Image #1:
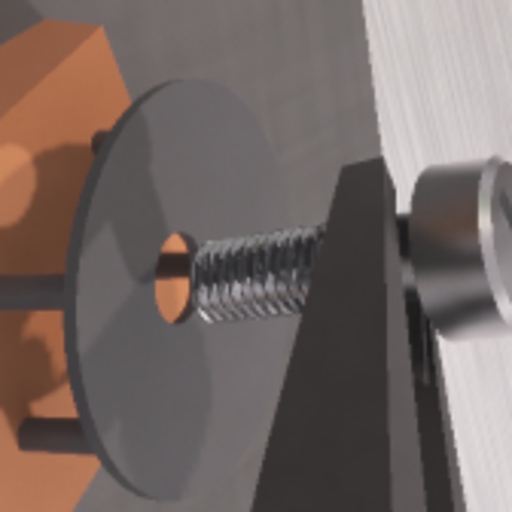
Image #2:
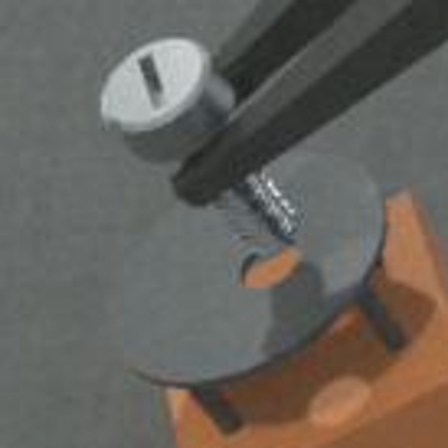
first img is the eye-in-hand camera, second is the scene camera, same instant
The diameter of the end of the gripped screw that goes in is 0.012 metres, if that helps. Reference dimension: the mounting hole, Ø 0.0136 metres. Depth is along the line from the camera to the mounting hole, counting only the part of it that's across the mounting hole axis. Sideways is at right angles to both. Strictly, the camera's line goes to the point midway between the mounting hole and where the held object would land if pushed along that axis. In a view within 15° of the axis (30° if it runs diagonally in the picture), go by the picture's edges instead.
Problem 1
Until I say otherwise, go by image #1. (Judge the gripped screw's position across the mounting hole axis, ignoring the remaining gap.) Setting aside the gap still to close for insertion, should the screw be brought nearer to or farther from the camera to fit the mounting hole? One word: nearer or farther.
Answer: farther
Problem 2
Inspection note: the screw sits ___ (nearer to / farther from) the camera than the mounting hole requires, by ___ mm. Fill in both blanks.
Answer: Nearer to, 5.2 mm
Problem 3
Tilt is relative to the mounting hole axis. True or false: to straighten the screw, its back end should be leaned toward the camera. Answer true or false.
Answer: false
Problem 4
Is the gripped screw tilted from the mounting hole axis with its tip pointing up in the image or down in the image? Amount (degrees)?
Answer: 5° down
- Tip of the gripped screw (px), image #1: (211, 282)
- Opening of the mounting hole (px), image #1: (179, 277)
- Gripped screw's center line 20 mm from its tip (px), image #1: (326, 266)
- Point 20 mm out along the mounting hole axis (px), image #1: (292, 275)
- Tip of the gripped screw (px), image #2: (271, 232)
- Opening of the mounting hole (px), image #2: (269, 262)
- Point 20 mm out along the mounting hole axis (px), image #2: (223, 199)
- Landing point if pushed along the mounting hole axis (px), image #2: (291, 261)
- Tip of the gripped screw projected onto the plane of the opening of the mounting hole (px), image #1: (160, 283)
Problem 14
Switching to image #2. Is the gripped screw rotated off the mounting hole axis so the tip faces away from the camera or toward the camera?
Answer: Away
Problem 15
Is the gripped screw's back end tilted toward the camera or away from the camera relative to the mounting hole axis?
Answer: Toward
